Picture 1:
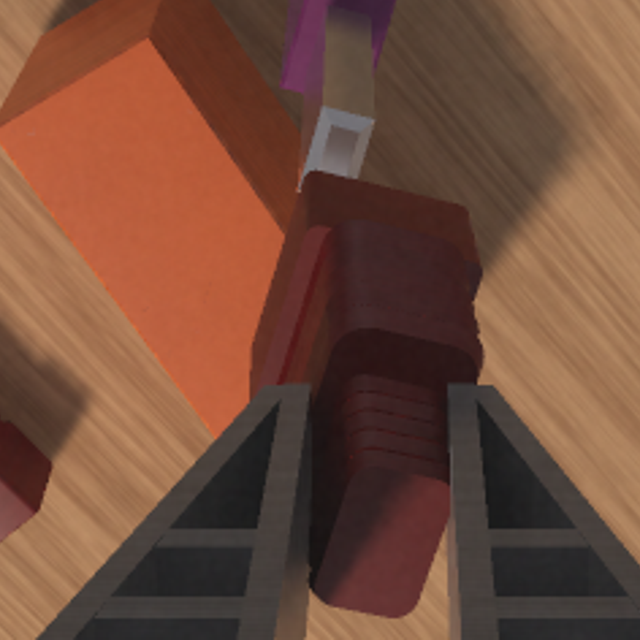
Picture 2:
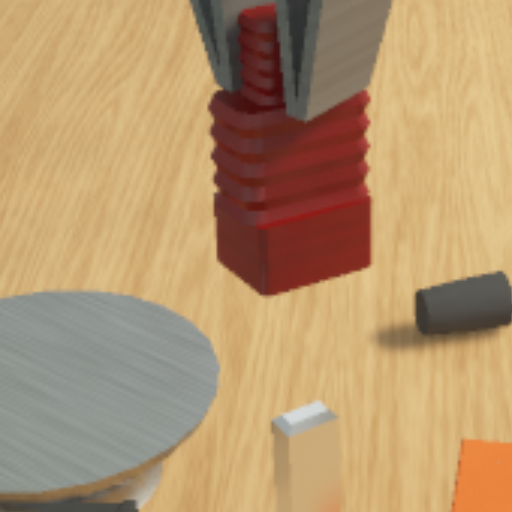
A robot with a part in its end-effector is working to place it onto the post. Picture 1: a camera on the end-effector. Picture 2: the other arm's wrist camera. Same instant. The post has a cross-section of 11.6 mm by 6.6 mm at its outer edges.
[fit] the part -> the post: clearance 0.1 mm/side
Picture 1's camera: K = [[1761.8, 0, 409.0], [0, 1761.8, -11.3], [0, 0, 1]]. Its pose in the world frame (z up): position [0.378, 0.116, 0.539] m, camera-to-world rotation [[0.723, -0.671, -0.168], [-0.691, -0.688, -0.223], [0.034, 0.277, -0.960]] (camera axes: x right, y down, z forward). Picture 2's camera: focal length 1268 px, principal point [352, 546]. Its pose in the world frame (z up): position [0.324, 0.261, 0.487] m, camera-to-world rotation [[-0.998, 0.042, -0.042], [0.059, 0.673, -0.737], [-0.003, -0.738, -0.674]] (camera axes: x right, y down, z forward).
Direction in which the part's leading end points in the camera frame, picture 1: [-0.07, -0.33, 0.94]

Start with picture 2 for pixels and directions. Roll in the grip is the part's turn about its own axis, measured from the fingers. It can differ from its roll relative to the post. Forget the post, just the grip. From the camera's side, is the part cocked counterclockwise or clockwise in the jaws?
clockwise

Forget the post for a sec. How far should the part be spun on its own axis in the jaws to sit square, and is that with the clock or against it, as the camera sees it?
17 degrees against the clock
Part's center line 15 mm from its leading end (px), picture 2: [292, 184]
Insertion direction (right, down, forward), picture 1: [-0.03, -0.28, 0.96]

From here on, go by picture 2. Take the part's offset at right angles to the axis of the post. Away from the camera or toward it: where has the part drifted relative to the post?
Away from it

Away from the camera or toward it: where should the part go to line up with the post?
Toward it
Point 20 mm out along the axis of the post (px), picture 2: [301, 324]
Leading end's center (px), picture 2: [294, 264]

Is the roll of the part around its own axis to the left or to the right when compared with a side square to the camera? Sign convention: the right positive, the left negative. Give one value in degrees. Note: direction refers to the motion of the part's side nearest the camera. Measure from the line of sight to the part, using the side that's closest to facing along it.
30
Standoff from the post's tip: 31.2 mm

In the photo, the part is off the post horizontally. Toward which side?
The left side
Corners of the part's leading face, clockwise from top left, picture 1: [306, 166], [472, 206], [408, 392], [247, 356]
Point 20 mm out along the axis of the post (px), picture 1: [334, 227]
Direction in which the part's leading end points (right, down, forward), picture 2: [0.00, 0.78, 0.62]
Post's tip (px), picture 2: [304, 412]
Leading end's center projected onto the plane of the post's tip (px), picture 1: [357, 170]
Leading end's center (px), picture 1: [358, 282]
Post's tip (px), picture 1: [336, 160]
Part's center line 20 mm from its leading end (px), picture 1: [368, 385]
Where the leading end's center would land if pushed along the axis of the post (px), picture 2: [299, 404]

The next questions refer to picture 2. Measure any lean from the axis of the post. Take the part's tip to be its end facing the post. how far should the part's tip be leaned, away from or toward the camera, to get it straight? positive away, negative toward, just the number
+4°
